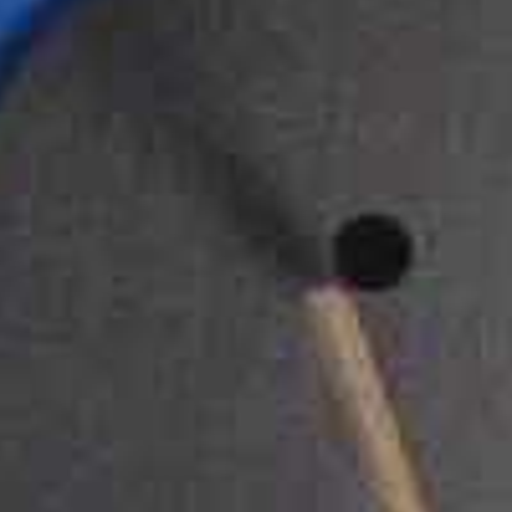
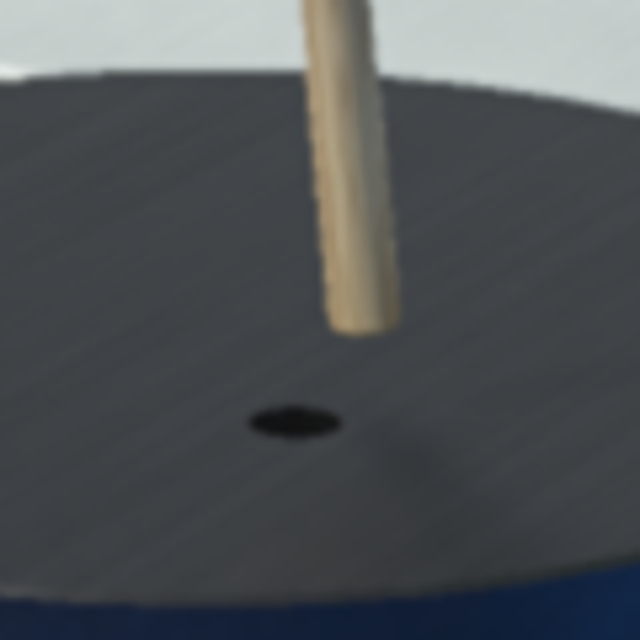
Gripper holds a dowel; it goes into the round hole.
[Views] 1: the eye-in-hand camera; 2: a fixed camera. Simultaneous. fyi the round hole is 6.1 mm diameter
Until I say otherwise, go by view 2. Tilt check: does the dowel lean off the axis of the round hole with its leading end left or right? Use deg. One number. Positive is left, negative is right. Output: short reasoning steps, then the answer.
Leading end at [365, 326]
10 mm back along its center line: [352, 178]
If it were straight, that would be at [365, 179]
The difference has a component of 13.2 px left
At about 15.88 px/mm, that's 13.2 / 15.88 = 0.8 mm
Its tail end leans asin(0.8 / 10) = 5° that way, so its leading end points right
=> -5
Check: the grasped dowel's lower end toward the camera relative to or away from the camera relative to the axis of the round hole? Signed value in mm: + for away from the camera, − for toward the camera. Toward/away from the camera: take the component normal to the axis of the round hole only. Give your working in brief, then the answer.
View 2: leading end at [365, 326], round hole at [295, 422]
View 1: leading end at [323, 315], round hole at [372, 253]
Let g be the gap along the axis, d the offset away from view 2's camera, and s the offset to the right in view 2
s ≈ 4.5 mm
In view 2 it looks 6.2 mm out along the axis: 0.93 g + 0.36 d = 6.2
In view 1 it looks 4.1 mm out along the axis: 0.29 g + 0.93 d + 0.25 s = 4.1
Solving: g = 6.2 mm, d = 1.3 mm
=> 1.3
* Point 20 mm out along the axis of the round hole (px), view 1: [380, 339]
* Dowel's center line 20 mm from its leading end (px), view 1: [353, 410]
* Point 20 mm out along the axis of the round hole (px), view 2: [293, 130]
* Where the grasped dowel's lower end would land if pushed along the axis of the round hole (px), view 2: [366, 416]
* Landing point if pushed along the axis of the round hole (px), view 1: [322, 289]
